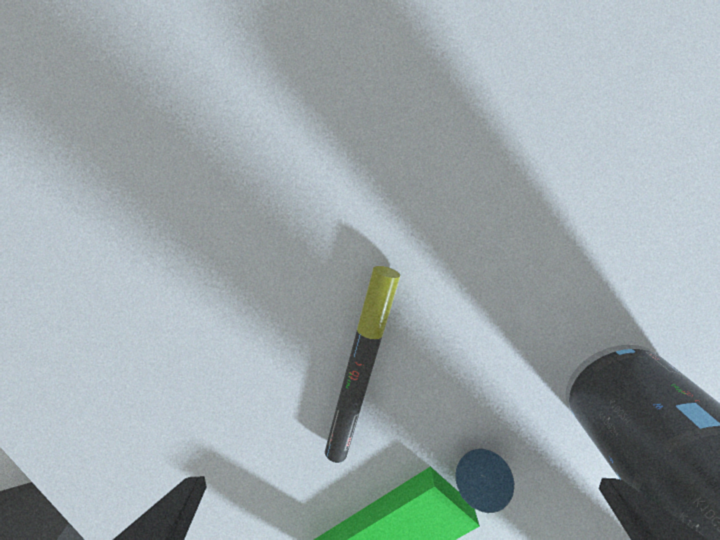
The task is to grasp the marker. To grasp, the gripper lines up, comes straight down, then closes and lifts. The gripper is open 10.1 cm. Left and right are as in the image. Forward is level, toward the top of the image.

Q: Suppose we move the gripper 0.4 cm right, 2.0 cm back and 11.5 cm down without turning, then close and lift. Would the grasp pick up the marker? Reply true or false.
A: false

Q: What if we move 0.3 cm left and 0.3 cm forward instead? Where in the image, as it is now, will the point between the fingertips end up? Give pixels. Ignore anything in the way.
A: (392, 473)

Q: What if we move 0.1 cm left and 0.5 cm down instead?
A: (397, 465)

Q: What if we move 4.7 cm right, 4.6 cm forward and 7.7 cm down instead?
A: (506, 230)

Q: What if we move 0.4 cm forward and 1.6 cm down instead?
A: (397, 424)

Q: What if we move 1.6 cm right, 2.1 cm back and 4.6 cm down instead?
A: (430, 417)

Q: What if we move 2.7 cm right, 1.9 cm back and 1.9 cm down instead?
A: (477, 473)

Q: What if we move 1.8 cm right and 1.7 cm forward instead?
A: (480, 430)
